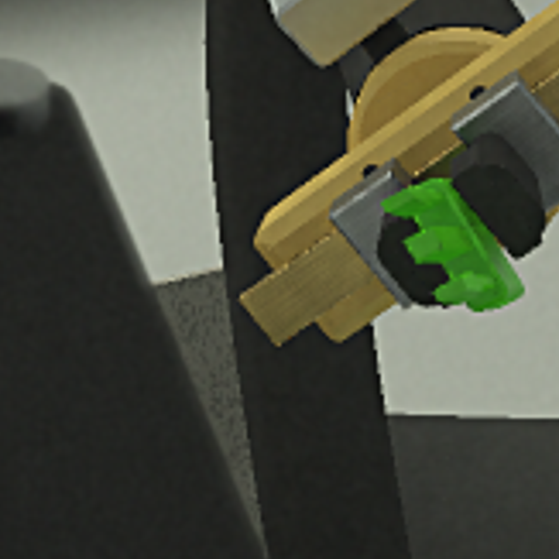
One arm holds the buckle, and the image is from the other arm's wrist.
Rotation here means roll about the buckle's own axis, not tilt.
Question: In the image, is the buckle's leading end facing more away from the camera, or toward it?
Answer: Toward
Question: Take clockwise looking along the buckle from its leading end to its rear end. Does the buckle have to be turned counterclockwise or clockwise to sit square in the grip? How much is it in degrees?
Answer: Counterclockwise, 7°
